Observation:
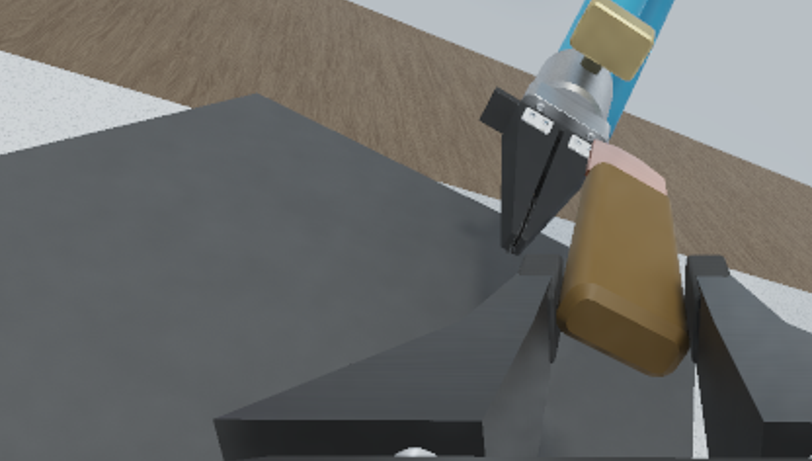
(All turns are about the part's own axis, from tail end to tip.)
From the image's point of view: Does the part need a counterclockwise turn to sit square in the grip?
Yes

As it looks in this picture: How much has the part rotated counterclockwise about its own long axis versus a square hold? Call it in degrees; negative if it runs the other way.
-30
